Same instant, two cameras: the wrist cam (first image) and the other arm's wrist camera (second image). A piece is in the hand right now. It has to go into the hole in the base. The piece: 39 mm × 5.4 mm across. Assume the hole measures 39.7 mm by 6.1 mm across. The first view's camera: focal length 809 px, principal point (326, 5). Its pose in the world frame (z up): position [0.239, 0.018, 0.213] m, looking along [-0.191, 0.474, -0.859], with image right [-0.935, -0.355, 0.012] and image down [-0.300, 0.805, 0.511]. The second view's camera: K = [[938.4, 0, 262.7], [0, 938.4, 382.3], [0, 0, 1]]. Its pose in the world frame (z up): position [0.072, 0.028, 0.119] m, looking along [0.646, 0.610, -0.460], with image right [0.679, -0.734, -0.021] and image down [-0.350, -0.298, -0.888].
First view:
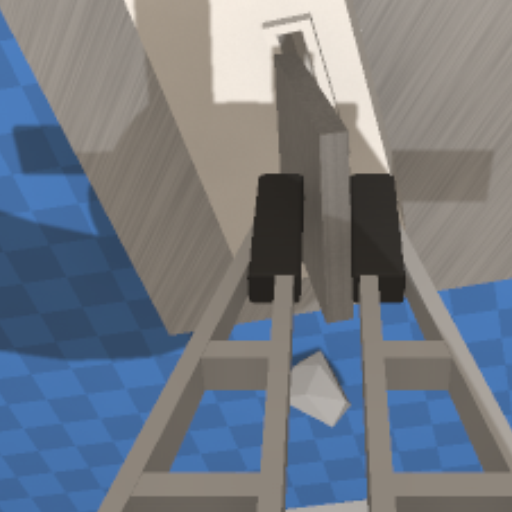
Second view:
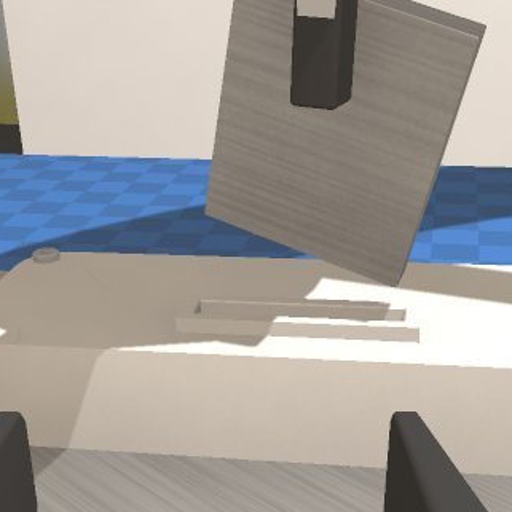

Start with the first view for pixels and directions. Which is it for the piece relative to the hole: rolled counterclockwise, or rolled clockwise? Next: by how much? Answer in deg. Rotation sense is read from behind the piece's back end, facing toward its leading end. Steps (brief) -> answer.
Across its leading end, its midline runs from (277, 131) to (300, 128)
Matched to the hole, that would run from (278, 133) to (299, 126)
So it's rolled about 13° clockwise
Answer: 13 deg clockwise
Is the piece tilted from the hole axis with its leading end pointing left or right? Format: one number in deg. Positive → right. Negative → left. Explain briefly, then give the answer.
Leading end at (289, 129)
30 mm back along its center line: (315, 185)
If it were straight, that would be at (284, 221)
The difference has a component of 29.8 px right
At about 4.83 px/mm, that's 29.8 / 4.83 = 6.2 mm
Its back end leans asin(6.2 / 30) = 12° that way, so its leading end points left
Answer: -12
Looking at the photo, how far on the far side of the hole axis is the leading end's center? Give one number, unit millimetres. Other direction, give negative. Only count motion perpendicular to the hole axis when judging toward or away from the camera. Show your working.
The first view: leading end at (289, 129), hole at (309, 97)
The second view: leading end at (303, 243), hole at (299, 310)
Let g be the gap along the axis, d the offset away from the first view's camera, and s the offset to the right in the first view
s ≈ -4.7 mm
In the first view it looks 7.7 mm out along the axis: 0.61 g + 0.8 d + 0.02 s = 7.7
In the second view it looks 12.5 mm out along the axis: 0.92 g + 0.15 d - 0.36 s = 12.5
Solving: g = 11.6 mm, d = 0.9 mm
Answer: 0.9
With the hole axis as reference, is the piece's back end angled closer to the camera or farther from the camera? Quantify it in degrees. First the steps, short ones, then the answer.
Leading end at (289, 129)
30 mm back along its center line: (315, 185)
If it were straight, that would be at (284, 221)
The difference has a component of 30.0 px closer to the camera
At about 3.52 px/mm, that's 30.0 / 3.52 = 8.5 mm
Its back end leans asin(8.5 / 30) = 16° that way, so its leading end points farther from the camera
Answer: 16 deg closer
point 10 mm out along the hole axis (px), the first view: (308, 122)
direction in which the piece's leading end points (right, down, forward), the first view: [-0.23, -0.24, 0.94]
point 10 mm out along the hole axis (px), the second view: (298, 260)
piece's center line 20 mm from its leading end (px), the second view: (324, 152)
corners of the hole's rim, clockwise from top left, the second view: (200, 300), (405, 308), (404, 321), (193, 312)
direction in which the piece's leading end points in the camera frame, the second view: [-0.16, 0.69, 0.70]
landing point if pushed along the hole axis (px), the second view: (303, 300)
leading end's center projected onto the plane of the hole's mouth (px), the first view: (290, 100)
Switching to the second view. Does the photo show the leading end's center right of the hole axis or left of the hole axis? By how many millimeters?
0.8 mm right
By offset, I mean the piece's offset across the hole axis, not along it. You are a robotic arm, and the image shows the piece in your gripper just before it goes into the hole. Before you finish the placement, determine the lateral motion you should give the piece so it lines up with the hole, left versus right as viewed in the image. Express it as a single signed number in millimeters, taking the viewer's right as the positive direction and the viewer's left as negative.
-0.8 mm
